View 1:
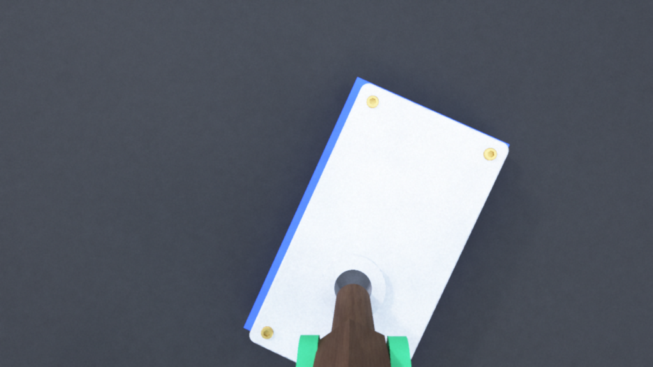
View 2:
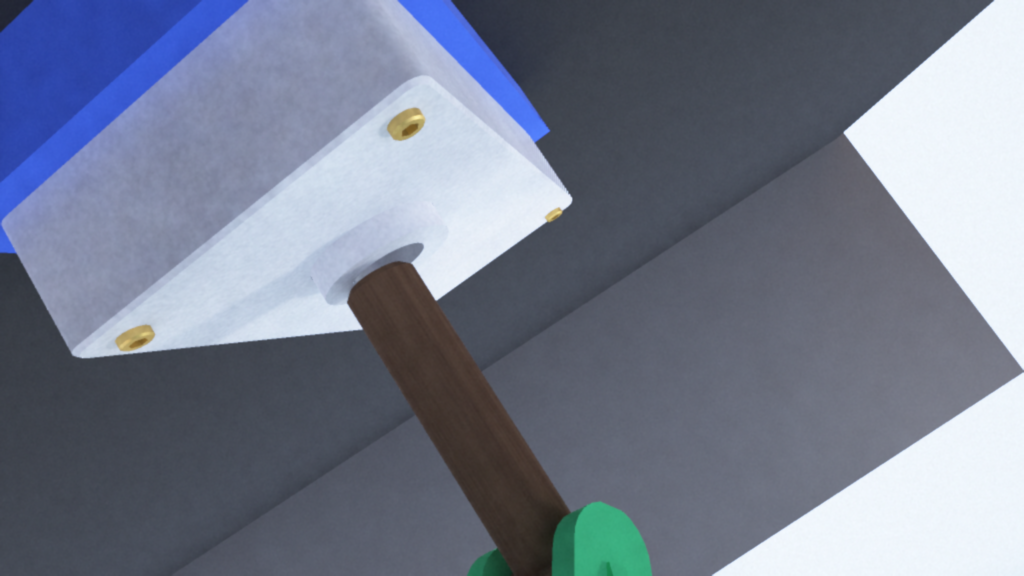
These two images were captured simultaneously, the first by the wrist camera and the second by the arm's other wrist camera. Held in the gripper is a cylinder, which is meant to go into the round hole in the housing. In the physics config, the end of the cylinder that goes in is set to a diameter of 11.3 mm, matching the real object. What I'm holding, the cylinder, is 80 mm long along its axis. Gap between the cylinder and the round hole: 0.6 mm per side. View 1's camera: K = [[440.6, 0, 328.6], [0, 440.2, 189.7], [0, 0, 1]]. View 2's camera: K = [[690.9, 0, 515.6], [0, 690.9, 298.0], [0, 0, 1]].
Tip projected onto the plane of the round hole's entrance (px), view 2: (372, 271)
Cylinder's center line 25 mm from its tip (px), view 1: (353, 324)
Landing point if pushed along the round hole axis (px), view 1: (353, 299)
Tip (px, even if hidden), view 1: (353, 300)
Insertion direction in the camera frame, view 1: [0.05, -0.01, 1.00]
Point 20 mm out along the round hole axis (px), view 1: (353, 304)
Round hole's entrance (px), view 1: (353, 288)
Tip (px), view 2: (376, 278)
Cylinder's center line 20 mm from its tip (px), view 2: (448, 392)

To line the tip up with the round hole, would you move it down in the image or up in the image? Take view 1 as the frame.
Up

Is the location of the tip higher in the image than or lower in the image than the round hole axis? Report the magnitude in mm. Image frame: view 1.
3.6 mm lower
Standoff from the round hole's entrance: 1.3 mm
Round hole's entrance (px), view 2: (389, 266)
